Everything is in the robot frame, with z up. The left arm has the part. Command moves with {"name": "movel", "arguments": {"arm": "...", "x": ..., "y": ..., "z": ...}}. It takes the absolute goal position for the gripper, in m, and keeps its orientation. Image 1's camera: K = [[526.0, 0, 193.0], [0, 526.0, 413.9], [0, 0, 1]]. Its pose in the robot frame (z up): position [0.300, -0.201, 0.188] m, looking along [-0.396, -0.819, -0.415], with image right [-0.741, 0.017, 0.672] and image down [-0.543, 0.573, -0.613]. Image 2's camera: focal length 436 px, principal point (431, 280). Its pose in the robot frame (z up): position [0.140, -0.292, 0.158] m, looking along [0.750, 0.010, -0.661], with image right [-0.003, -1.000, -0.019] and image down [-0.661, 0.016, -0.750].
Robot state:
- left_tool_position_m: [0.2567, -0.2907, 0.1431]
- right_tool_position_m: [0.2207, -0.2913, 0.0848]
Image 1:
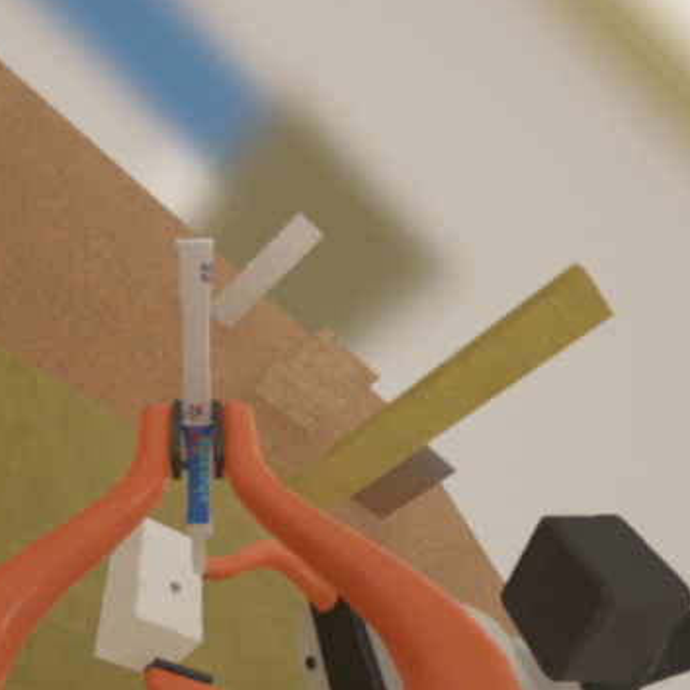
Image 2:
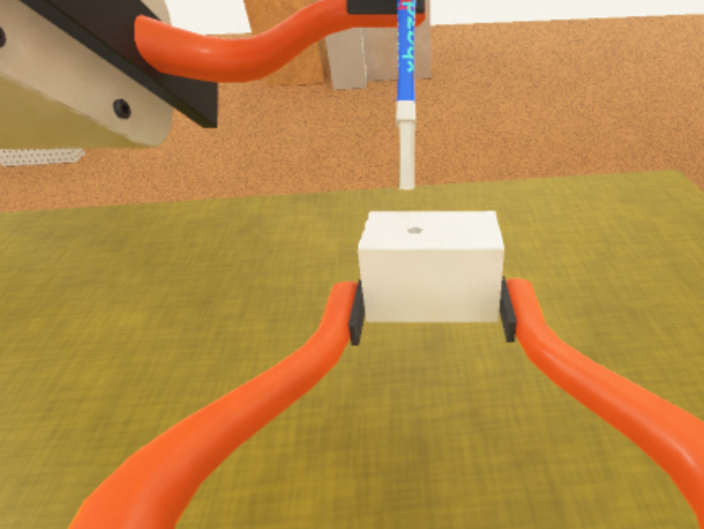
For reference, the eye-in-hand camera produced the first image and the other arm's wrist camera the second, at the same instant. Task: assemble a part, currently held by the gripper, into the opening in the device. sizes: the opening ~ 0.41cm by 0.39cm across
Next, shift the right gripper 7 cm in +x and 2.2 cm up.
{"name": "movel", "arguments": {"arm": "right", "x": 0.2907, "y": -0.2913, "z": 0.1068}}
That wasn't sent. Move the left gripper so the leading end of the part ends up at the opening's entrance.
{"name": "movel", "arguments": {"arm": "left", "x": 0.2554, "y": -0.2921, "z": 0.1326}}
